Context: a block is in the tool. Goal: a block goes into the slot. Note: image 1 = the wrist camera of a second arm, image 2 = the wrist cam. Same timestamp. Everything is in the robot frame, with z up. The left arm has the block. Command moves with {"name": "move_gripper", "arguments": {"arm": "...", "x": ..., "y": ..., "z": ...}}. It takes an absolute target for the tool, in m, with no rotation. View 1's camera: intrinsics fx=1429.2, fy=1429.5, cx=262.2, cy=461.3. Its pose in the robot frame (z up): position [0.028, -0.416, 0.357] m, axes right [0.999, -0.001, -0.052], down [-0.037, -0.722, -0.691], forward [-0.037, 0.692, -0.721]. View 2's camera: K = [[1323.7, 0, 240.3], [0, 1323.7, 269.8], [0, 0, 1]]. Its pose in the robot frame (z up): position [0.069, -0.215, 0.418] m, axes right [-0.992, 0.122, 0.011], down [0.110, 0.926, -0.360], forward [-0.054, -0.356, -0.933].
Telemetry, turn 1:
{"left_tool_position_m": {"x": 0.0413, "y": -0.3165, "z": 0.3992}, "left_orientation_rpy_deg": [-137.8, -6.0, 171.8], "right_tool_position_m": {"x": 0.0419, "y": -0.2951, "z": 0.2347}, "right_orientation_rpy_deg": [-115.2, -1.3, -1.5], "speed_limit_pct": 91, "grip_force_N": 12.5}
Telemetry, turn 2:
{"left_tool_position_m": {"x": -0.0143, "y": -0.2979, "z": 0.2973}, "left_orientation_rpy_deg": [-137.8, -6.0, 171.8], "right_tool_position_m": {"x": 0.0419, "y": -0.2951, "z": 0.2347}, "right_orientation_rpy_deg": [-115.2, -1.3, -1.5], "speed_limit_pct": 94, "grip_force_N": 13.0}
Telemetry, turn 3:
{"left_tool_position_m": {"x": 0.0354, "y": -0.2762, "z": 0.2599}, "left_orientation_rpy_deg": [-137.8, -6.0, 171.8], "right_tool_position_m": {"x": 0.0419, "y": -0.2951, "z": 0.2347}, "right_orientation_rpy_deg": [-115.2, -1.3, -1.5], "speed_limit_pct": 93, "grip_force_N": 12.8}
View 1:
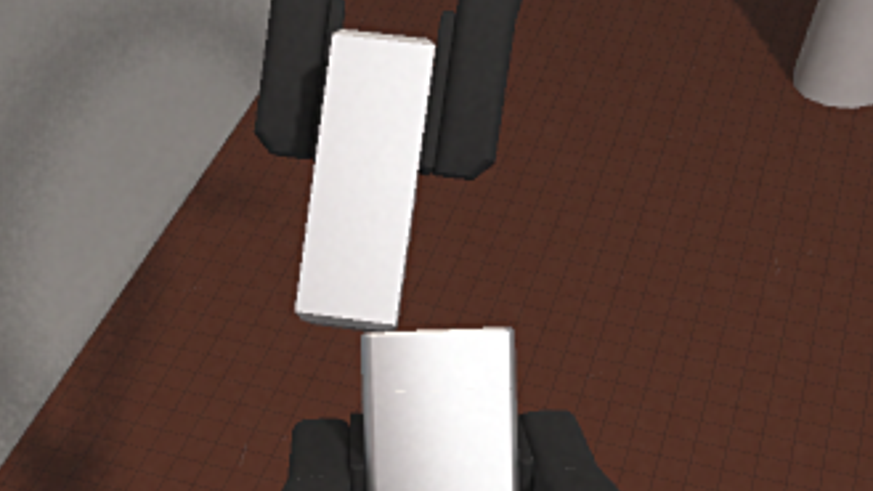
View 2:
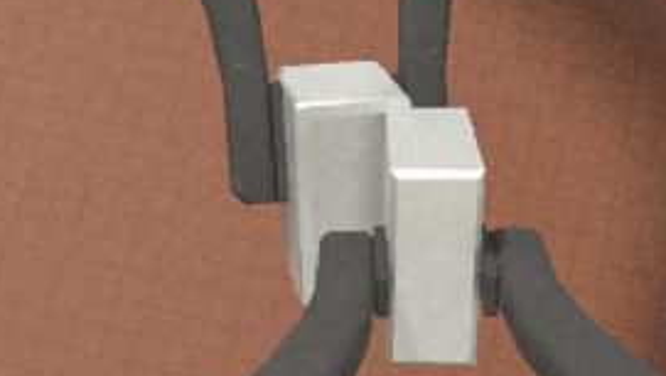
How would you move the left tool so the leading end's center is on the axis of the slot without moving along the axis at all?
{"name": "move_gripper", "arguments": {"arm": "left", "x": 0.0451, "y": -0.2754, "z": 0.2591}}
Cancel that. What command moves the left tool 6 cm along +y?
{"name": "move_gripper", "arguments": {"arm": "left", "x": 0.0354, "y": -0.2162, "z": 0.2599}}
